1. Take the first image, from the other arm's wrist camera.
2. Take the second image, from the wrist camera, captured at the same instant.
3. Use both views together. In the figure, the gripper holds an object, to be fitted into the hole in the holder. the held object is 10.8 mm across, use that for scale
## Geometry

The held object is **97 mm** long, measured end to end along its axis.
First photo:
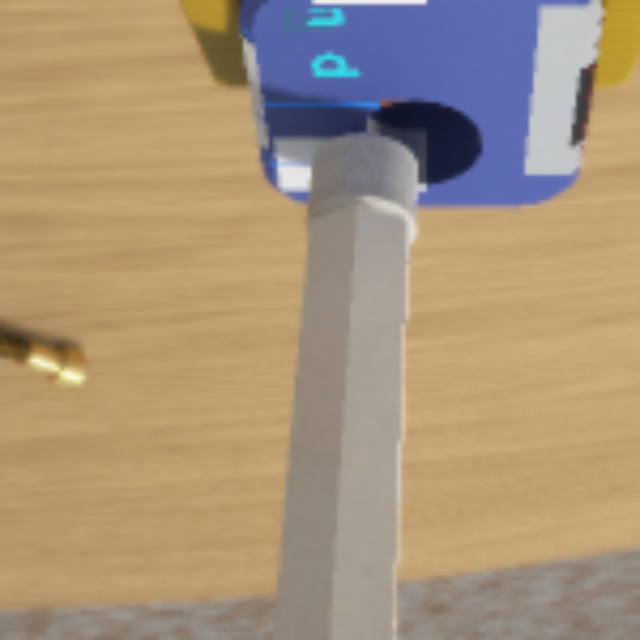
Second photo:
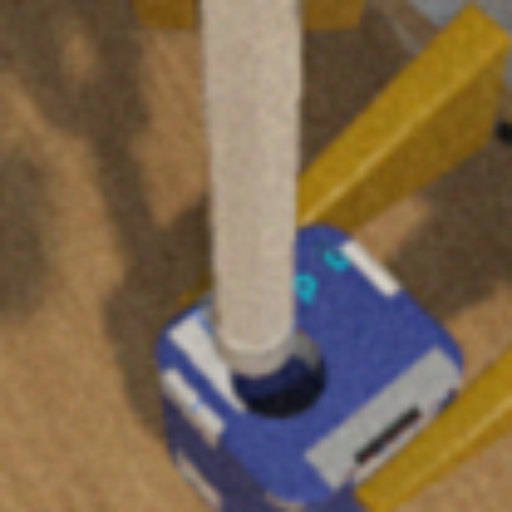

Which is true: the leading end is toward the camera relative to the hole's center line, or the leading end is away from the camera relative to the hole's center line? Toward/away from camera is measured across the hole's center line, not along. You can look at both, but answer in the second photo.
Away
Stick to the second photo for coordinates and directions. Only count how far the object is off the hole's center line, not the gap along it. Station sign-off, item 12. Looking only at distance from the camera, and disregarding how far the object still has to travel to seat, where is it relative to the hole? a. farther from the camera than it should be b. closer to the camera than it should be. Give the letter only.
a
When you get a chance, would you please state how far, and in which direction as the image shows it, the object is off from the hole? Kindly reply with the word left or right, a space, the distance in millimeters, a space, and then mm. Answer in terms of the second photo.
left 4 mm
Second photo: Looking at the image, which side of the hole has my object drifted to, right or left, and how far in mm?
Left, 4 mm
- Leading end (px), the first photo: (365, 159)
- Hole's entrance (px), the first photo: (415, 145)
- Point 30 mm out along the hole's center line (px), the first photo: (415, 407)
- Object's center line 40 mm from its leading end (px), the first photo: (341, 530)
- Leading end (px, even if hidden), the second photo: (253, 343)
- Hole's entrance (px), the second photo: (277, 373)
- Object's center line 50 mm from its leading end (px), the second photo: (250, 146)
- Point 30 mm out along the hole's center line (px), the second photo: (283, 277)
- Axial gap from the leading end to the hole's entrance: 2 mm
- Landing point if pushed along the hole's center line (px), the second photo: (253, 348)
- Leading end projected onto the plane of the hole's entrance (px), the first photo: (365, 145)
